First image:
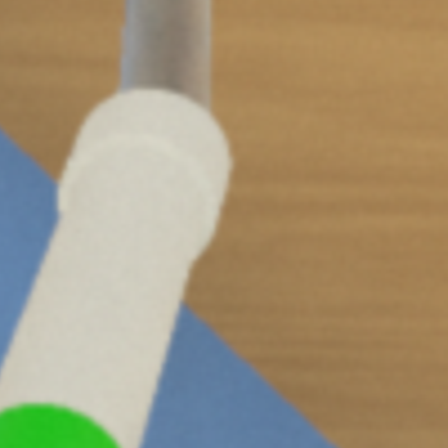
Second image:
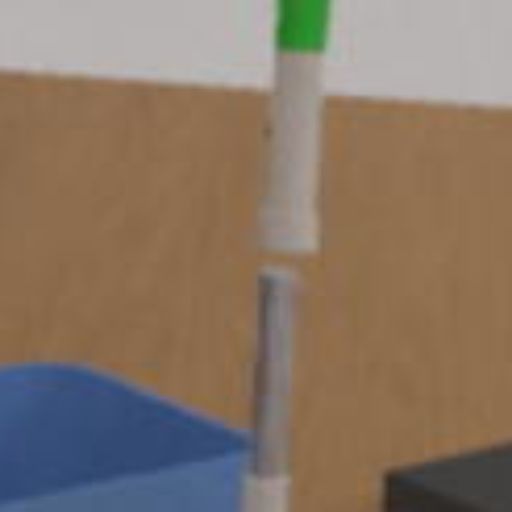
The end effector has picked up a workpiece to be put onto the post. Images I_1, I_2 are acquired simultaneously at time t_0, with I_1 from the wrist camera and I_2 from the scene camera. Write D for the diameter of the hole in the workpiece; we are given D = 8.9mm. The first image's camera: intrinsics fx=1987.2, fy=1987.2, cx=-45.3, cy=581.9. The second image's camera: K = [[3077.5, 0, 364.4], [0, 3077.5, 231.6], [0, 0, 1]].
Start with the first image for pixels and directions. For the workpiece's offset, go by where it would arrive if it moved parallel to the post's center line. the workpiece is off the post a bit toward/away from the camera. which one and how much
toward, 1.1 mm
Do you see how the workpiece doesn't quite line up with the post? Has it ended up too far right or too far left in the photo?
It's ended up too far left.
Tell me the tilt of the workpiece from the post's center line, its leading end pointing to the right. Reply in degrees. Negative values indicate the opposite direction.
8.1
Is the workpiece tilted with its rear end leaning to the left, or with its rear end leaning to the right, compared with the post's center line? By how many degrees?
left, 8.1 deg
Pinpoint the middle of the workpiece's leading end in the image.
[152, 159]
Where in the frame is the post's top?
[163, 142]
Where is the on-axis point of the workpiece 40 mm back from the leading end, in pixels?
[61, 432]
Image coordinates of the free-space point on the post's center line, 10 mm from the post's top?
[161, 200]
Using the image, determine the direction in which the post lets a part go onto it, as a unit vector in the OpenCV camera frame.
[0.10, -0.65, 0.75]
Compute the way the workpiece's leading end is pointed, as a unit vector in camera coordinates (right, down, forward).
[0.23, -0.64, 0.73]
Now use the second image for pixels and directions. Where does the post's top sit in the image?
[279, 272]
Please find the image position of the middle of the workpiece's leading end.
[285, 250]
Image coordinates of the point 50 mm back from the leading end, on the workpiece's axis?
[302, 25]
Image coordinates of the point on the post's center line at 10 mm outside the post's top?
[282, 228]
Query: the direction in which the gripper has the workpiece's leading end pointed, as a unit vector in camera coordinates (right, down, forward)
[-0.08, 0.99, 0.10]
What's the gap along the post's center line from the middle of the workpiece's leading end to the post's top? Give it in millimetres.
5.0 mm
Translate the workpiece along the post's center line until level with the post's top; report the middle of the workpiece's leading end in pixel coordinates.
[284, 271]
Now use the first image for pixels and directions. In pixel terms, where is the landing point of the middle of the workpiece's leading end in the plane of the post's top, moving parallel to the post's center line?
[154, 131]
